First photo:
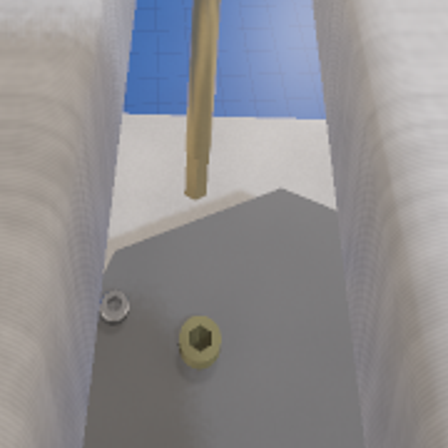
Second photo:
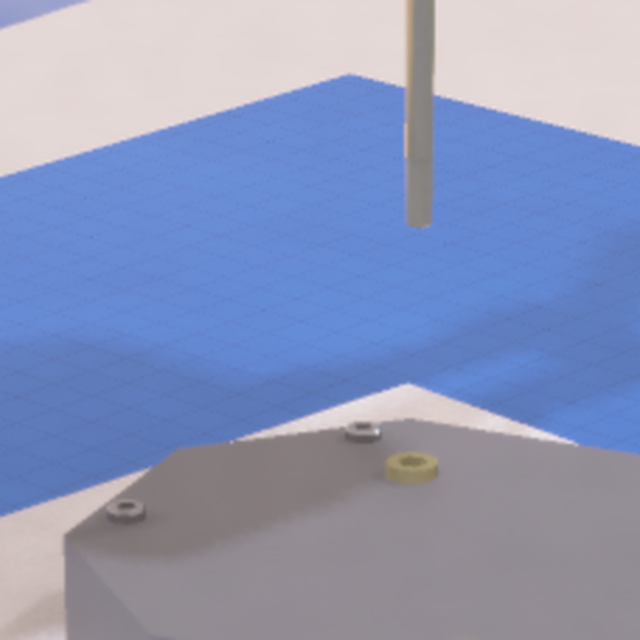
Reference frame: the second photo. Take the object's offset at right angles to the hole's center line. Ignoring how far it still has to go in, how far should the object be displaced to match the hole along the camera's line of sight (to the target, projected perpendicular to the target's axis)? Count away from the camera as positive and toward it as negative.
-4 mm
